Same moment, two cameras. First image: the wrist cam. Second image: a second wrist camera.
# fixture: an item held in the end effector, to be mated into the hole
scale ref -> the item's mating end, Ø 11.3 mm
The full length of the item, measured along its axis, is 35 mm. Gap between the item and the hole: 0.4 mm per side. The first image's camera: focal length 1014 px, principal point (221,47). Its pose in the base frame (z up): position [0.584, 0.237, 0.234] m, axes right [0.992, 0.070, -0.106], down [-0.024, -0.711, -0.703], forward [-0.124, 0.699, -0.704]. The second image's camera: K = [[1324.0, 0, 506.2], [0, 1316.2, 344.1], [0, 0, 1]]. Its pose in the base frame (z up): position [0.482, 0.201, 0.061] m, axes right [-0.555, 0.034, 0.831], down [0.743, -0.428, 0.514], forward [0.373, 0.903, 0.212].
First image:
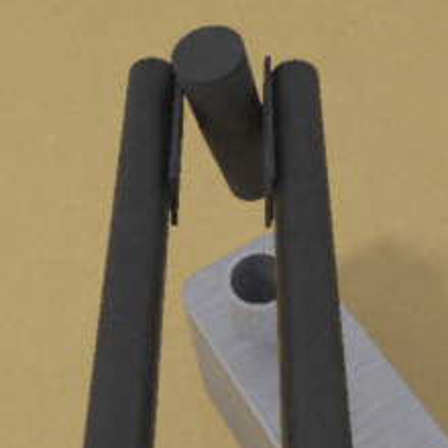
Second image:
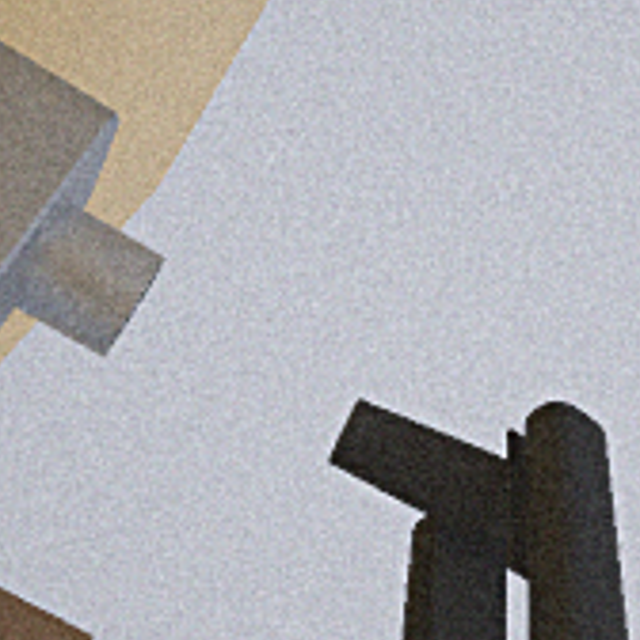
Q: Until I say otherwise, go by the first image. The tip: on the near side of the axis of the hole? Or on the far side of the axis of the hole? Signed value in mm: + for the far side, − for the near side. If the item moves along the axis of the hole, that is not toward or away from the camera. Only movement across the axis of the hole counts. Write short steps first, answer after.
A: The first image: tip at (253,180), hole at (259,278)
The second image: tip at (343,430), hole at (135,307)
Let g be the gap along the axis, d the offset away from the first image's camera, and s the offset to the right in the first image
s ≈ 1.5 mm
In the first image it looks 17.6 mm out along the axis: 0.53 g + 0.85 d - 0.01 s = 17.6
In the second image it looks 30.4 mm out along the axis: 1.0 g + 0.03 d + 0.02 s = 30.4
Solving: g = 30.3 mm, d = 1.8 mm
Answer: 1.8
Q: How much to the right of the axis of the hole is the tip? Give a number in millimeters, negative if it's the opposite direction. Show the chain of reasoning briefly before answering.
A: Tip at (253,180), hole at (259,278)
Gap along the axis ≈ 30.4 mm
Pushed straight in, it lands at (265,270)
Its miss has a component of 7.4 px right
Scale that way ≈ 4.91 px/mm
Offset = 7.4 / 4.91 = 1.5 mm
Answer: 1.5
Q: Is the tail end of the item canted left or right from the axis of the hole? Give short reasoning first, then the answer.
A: Tip at (253,180)
30 mm back along its center line: (215,74)
If it were straight, that would be at (237,67)
The difference has a component of 23.4 px left
At about 6.15 px/mm, that's 23.4 / 6.15 = 3.8 mm
Its tail end leans asin(3.8 / 30) = 7° that way, so its tip points right
Answer: Left
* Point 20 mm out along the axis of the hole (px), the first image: (250,221)
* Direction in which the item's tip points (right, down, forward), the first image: [0.23, 0.67, 0.71]
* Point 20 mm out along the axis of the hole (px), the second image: (275,389)
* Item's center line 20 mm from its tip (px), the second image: (481,494)
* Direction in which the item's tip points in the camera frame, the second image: [-0.89, -0.44, -0.13]
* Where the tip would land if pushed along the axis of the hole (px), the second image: (134,309)
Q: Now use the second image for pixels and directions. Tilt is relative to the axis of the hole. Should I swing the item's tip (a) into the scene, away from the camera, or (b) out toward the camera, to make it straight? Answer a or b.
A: b
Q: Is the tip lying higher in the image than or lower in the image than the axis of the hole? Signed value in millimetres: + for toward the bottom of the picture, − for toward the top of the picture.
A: 0.2
